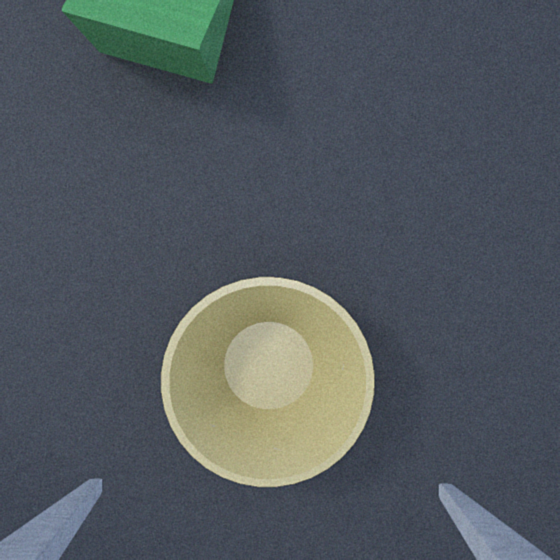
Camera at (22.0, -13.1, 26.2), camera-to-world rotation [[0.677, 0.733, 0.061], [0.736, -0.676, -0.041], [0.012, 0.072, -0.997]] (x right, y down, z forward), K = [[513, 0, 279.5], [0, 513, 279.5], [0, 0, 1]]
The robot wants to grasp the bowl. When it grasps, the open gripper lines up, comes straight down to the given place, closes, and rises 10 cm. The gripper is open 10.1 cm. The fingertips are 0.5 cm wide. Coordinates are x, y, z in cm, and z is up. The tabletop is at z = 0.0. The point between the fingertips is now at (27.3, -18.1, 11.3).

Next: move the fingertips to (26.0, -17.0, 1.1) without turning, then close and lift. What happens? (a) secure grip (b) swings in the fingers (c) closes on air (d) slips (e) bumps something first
a
